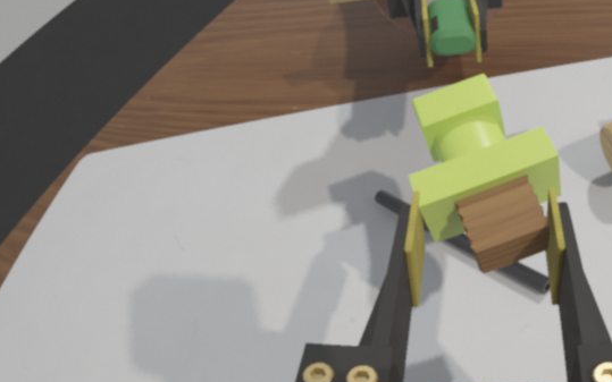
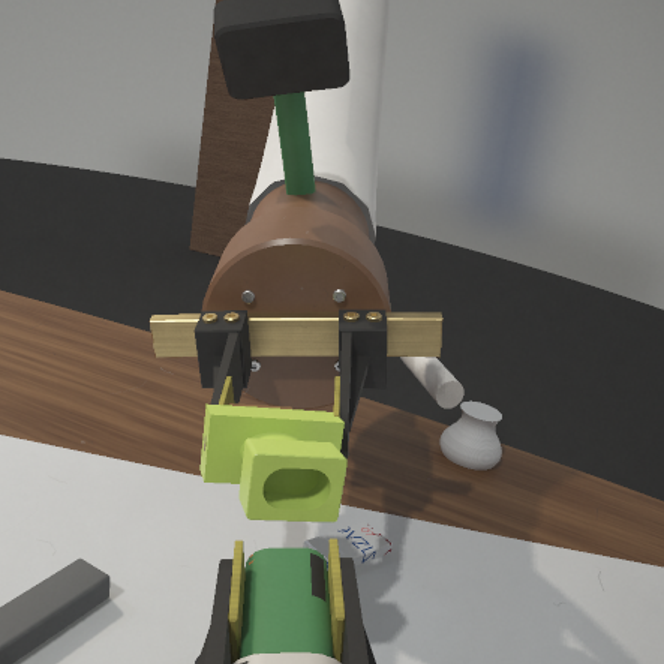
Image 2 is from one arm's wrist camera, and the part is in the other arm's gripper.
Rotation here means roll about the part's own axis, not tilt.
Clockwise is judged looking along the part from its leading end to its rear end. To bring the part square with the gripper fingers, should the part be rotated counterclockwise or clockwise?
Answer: Counterclockwise
